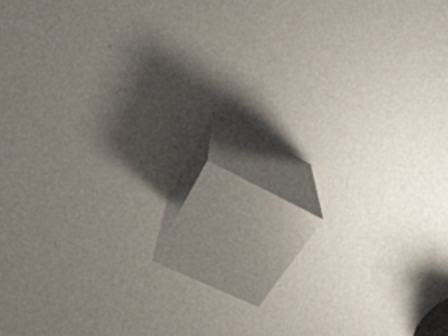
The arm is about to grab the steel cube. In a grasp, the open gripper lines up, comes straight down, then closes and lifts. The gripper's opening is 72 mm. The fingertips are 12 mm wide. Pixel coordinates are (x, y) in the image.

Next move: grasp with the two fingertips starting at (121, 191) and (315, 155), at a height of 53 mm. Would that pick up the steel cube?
No.
